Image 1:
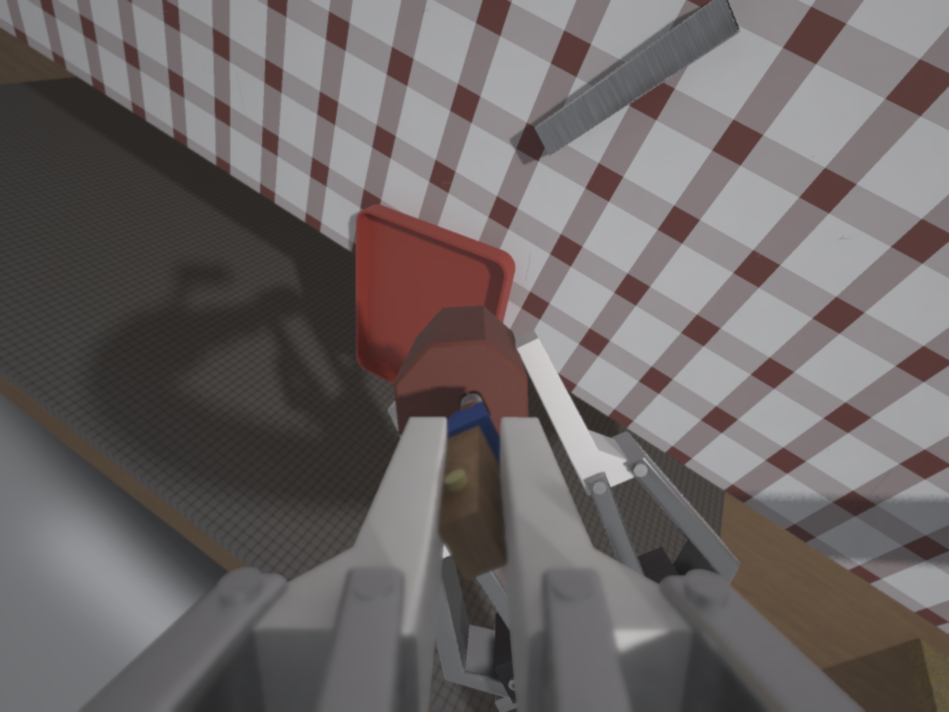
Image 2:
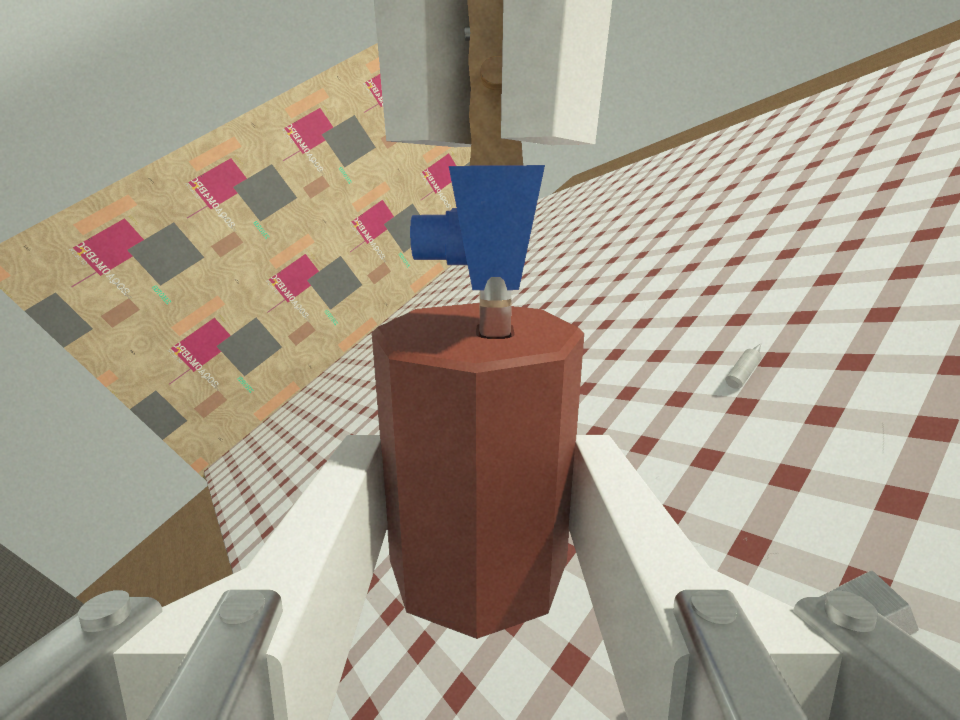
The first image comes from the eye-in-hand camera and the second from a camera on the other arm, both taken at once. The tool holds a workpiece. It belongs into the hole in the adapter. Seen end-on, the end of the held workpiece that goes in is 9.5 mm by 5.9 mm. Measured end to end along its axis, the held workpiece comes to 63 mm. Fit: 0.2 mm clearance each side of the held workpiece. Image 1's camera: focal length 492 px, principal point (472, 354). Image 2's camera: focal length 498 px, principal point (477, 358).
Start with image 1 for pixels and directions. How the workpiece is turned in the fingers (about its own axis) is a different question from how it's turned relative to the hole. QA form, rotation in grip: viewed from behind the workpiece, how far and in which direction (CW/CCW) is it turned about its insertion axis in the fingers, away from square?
26° CCW
